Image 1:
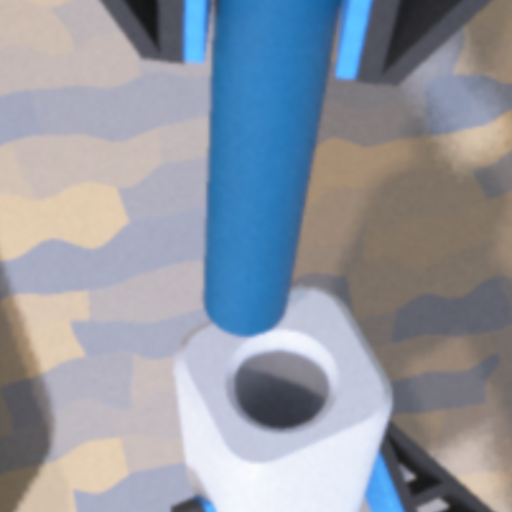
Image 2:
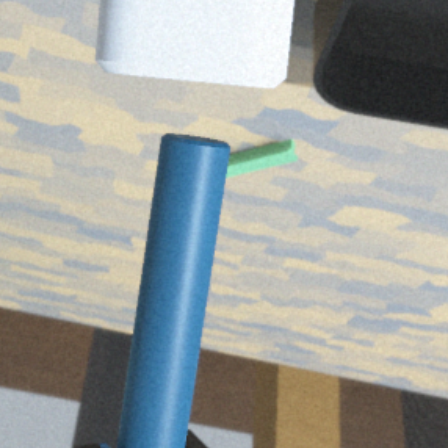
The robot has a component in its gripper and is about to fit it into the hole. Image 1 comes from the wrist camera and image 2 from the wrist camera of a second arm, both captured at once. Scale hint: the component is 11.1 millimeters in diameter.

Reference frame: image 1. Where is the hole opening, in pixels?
(282, 381)

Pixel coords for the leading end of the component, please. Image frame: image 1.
(245, 301)

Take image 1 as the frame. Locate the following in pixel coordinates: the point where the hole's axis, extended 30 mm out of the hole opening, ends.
(291, 264)

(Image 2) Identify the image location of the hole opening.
(193, 80)

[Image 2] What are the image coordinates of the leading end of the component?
(196, 138)

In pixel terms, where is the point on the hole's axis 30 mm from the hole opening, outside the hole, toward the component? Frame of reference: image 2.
(173, 283)

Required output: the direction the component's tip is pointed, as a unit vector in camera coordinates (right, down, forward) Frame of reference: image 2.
[0.14, -0.99, -0.08]

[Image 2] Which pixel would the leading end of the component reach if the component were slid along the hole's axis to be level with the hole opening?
(201, 81)

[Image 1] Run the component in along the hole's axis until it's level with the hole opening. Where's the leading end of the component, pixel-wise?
(245, 334)

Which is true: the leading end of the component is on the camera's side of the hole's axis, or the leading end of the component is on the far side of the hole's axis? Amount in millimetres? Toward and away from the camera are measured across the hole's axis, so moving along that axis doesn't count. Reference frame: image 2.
Far side, 8.7 mm

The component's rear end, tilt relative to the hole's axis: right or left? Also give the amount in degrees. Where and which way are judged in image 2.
Left, 3 degrees
